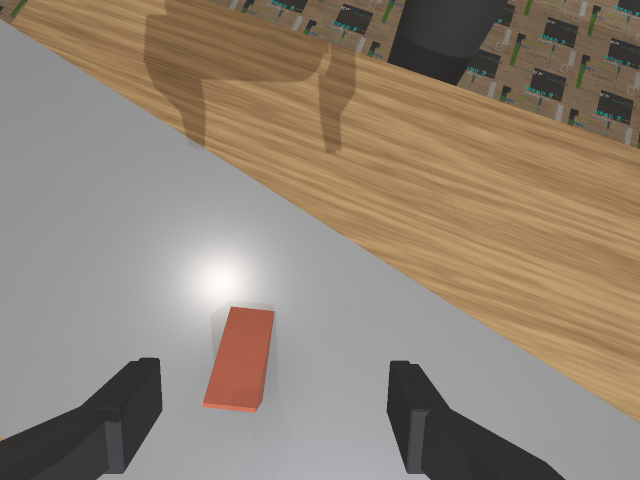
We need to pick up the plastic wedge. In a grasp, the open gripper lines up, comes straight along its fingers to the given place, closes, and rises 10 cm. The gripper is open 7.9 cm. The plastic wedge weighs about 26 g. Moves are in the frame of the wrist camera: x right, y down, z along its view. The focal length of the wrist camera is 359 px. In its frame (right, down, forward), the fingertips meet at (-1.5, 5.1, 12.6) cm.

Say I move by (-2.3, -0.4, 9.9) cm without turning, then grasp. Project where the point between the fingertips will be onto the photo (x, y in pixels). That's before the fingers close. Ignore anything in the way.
(258, 315)

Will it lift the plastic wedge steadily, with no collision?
Yes

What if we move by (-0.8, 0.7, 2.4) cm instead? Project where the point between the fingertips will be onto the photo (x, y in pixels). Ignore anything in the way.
(263, 378)

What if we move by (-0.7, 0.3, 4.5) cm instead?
(272, 353)

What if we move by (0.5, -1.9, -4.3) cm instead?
(276, 380)

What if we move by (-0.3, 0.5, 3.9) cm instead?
(280, 362)

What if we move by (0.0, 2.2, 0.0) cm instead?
(276, 449)

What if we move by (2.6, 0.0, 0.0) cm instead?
(349, 385)

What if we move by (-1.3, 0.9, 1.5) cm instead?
(248, 394)

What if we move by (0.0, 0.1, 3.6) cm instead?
(285, 354)
